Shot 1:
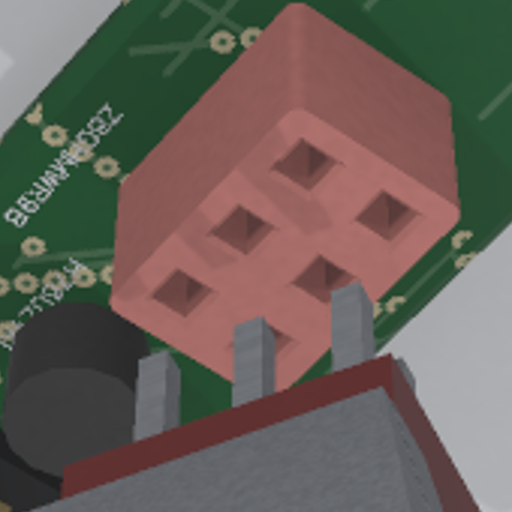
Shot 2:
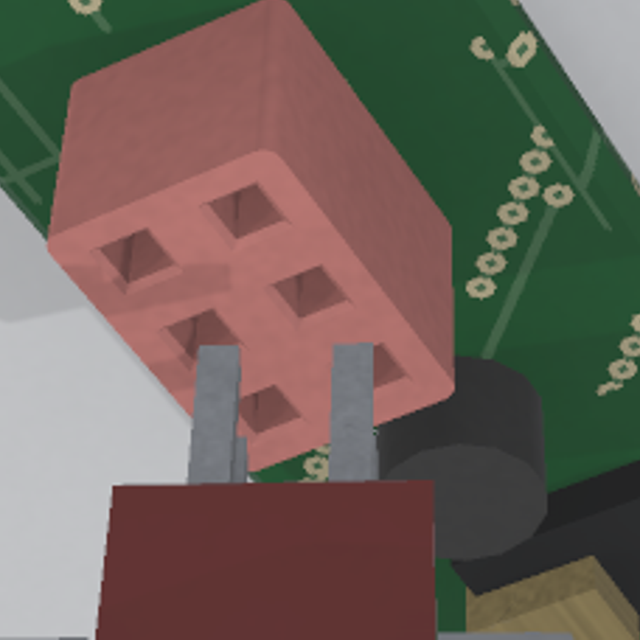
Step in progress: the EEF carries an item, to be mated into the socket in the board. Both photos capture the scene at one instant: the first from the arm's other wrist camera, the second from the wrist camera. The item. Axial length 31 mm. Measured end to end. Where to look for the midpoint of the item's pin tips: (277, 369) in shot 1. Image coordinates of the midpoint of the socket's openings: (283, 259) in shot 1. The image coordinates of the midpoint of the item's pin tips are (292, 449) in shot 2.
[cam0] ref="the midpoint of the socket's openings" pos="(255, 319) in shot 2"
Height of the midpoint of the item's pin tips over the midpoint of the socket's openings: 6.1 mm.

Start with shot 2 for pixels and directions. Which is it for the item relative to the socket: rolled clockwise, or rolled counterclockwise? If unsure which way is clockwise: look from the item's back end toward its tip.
clockwise
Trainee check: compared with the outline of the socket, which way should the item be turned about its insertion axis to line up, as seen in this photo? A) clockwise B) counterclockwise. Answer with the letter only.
B
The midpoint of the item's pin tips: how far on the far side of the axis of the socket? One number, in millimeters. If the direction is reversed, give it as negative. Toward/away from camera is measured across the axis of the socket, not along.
0.9
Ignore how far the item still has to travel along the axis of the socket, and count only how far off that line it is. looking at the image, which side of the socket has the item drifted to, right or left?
right
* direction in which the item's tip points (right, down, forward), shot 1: [0.02, -0.51, 0.86]
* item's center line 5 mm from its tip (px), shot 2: (288, 548)
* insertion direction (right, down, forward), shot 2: [-0.02, -0.61, 0.79]
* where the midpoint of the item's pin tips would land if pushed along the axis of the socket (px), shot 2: (297, 337)
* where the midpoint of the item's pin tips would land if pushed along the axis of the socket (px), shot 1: (277, 290)
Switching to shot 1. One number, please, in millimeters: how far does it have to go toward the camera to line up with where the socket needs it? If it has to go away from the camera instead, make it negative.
+2.0 mm
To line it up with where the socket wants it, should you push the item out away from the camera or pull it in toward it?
Pull in
